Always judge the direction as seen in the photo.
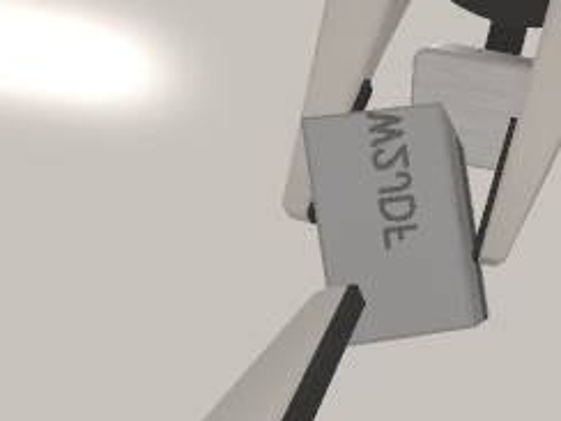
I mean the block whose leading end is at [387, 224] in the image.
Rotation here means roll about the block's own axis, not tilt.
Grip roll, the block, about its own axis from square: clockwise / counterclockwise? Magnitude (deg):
Counterclockwise, 22 degrees

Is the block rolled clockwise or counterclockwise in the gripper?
Counterclockwise
